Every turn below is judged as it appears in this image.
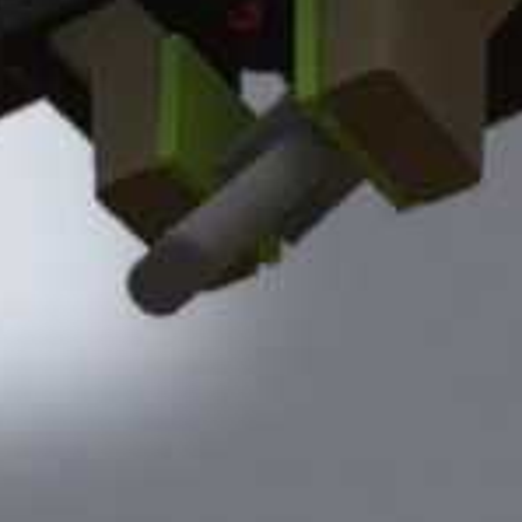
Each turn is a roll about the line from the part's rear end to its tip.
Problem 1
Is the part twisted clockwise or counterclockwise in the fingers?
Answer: Counterclockwise
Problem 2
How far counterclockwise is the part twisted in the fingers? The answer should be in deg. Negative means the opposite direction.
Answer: 19
